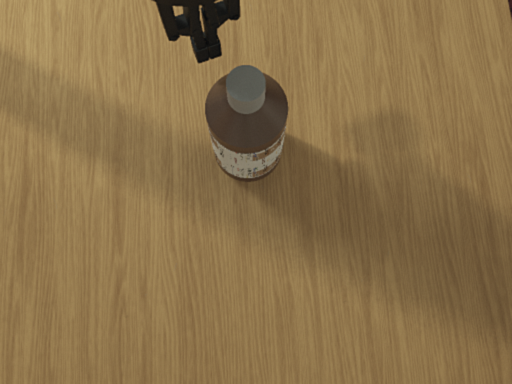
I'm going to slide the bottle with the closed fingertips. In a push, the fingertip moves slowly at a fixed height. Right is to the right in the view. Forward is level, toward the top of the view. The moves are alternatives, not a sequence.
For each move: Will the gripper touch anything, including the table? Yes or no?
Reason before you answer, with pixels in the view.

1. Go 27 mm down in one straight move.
Path of the gripper's tip: [207, 52] to [210, 69]
Height above the table: 133 mm to 106 mm
Nothing is in the way.
Answer: No

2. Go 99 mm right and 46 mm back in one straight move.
Path of the gripper's tip: [207, 52] to [341, 110]
Height above the table: 133 mm to 133 mm
After 30 mm, a finger hits the bottle at [240, 76].
Answer: Yes

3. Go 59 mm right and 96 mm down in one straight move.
Path of the gripper's tip: [207, 52] to [280, 103]
Height above the table: 133 mm to 36 mm
After 28 mm, a finger hits the bottle at [235, 72].
Answer: Yes

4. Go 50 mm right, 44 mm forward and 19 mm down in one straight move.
Path of the gripper's tip: [207, 52] to [272, 14]
Height above the table: 133 mm to 113 mm
Nothing is in the way.
Answer: No

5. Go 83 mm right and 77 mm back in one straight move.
Path of the gripper's tip: [207, 52] to [321, 150]
Height above the table: 133 mm to 133 mm
After 24 mm, a finger hits the bottle at [240, 76].
Answer: Yes
